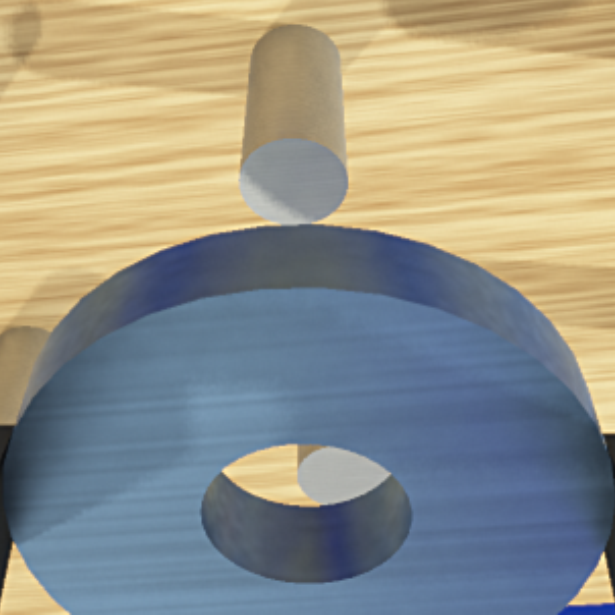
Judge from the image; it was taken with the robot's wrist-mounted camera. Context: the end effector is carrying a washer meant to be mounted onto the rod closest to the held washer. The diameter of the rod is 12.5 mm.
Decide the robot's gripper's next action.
It's lined up and straight, so slide it straight on.

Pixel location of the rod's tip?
[293, 182]

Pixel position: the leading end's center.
[306, 441]

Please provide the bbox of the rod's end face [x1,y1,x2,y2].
[238, 138, 348, 225]

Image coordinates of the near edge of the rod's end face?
[293, 138]

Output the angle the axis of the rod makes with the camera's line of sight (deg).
41°

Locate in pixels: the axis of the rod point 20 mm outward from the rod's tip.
[291, 328]

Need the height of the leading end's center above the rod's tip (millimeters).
30.2 mm

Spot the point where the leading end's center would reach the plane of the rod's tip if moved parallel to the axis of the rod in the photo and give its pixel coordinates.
[305, 192]

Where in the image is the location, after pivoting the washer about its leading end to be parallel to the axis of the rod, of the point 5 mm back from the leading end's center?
[306, 500]
